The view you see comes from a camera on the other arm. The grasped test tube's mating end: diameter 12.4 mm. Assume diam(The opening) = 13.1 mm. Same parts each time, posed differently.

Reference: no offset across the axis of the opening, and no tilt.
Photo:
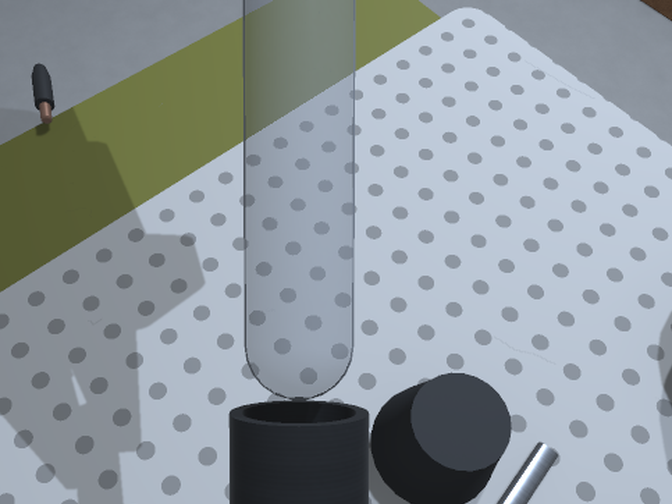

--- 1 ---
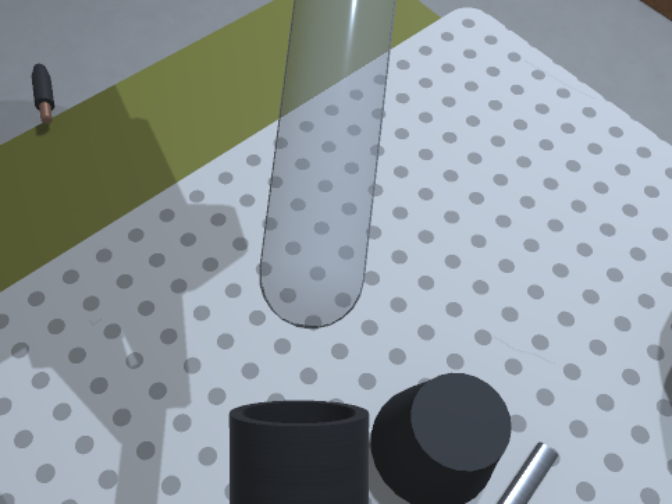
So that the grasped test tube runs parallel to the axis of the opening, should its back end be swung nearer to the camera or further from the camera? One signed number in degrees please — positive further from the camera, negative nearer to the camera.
-7.5
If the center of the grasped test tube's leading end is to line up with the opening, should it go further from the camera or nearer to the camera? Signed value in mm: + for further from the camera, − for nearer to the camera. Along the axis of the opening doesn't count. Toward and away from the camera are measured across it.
-1.7
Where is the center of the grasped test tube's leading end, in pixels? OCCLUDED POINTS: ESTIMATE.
(305, 327)
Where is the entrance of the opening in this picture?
(299, 411)
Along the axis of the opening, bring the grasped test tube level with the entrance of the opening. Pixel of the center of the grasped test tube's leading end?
(305, 408)

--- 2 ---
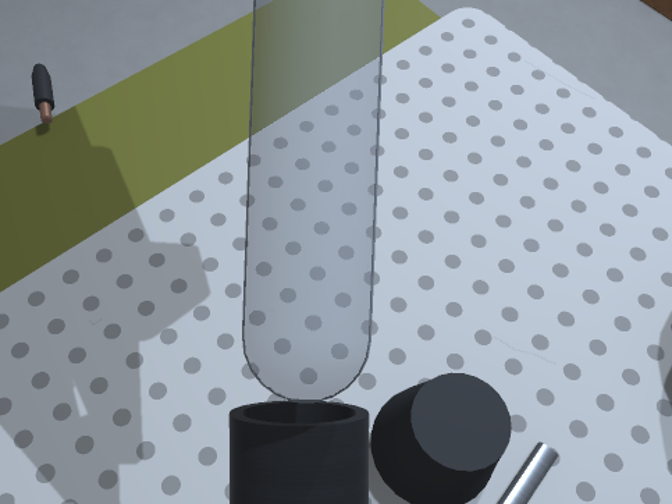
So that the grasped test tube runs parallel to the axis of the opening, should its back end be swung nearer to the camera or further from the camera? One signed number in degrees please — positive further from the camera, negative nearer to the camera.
-1.4
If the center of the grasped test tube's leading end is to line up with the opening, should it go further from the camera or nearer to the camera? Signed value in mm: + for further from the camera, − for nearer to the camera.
9.4
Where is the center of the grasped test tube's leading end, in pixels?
(304, 401)
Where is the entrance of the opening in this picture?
(299, 411)
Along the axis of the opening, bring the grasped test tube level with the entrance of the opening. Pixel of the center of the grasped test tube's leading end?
(304, 429)

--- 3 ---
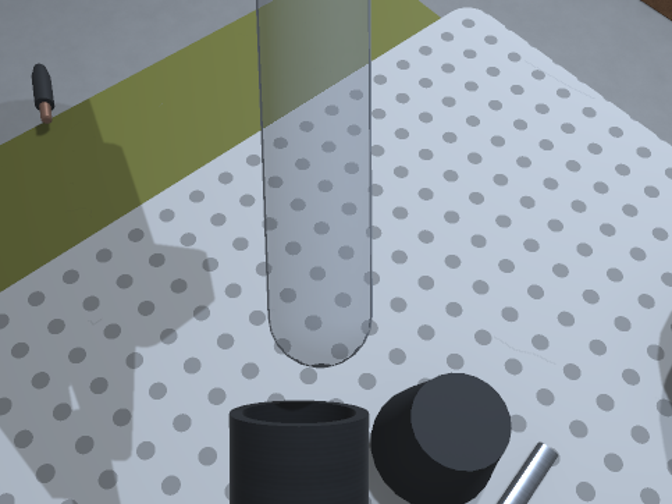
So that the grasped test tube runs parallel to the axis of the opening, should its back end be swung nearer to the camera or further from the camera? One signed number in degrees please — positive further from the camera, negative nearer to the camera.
6.9
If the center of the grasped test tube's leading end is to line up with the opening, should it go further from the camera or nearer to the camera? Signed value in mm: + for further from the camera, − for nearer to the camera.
-3.8
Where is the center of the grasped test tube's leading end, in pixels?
(321, 365)
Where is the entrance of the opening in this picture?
(299, 411)
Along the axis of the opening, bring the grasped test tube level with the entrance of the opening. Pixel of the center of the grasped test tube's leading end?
(321, 405)

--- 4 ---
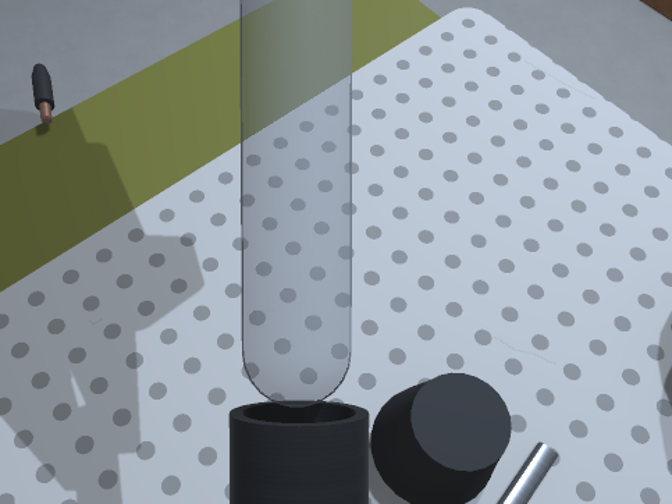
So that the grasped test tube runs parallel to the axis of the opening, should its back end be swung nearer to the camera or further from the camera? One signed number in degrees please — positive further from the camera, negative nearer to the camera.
-0.2
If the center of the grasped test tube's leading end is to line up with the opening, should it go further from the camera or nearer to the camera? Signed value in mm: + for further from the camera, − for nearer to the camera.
0.1
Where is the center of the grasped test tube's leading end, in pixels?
(296, 405)
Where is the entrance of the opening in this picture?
(299, 411)
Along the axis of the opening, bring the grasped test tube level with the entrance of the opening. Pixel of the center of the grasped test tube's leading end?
(296, 411)

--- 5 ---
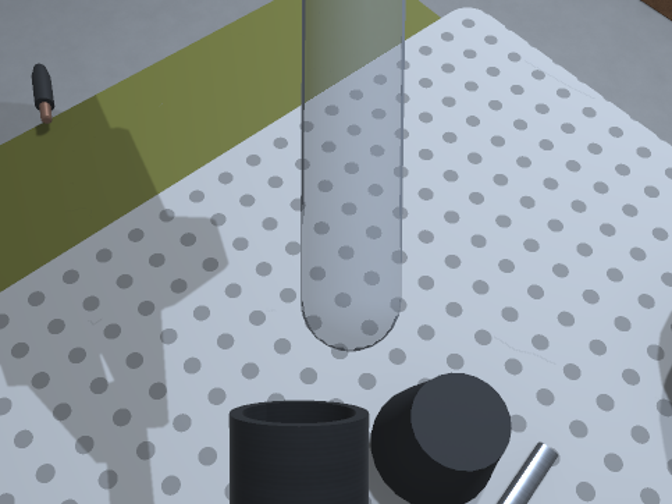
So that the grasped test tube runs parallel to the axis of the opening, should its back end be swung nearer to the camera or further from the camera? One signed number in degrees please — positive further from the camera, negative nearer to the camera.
0.1
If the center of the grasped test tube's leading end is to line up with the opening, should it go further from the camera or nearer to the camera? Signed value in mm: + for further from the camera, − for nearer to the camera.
-6.3
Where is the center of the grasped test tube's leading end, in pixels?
(349, 350)
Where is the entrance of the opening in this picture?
(299, 411)
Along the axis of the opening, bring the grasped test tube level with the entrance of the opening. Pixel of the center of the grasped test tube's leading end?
(349, 402)

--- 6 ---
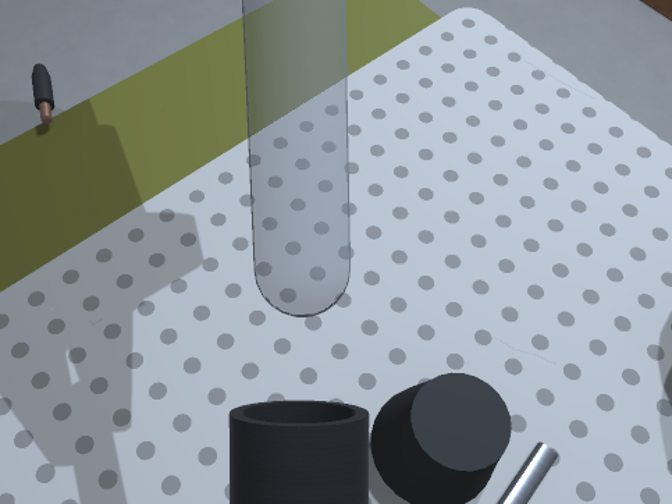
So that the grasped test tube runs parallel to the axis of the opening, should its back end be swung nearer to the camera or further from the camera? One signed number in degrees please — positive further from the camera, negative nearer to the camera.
5.8
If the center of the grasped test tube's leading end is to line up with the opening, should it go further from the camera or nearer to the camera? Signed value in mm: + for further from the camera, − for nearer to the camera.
-9.1
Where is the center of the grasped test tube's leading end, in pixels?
(303, 316)
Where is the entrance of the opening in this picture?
(299, 411)
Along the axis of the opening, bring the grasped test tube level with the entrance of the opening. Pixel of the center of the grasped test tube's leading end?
(303, 398)

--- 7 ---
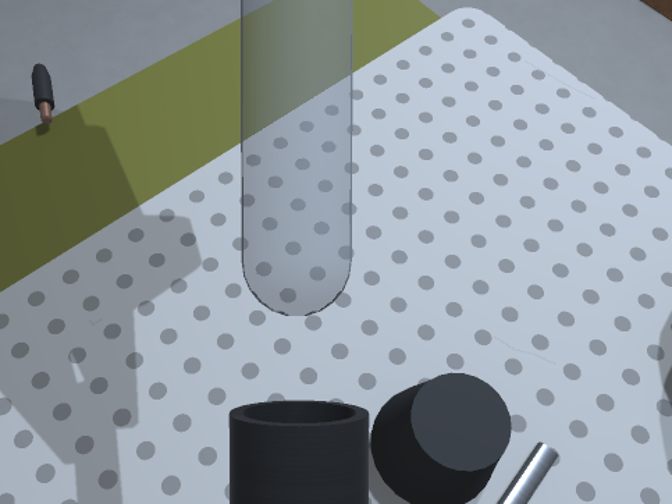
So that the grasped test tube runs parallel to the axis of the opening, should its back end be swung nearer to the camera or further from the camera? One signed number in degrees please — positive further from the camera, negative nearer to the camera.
0.0
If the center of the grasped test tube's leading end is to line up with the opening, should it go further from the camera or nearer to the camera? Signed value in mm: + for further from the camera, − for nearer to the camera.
-0.1
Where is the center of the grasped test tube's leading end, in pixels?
(296, 315)
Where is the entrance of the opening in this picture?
(299, 411)
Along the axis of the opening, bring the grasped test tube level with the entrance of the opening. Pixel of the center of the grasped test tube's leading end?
(296, 411)
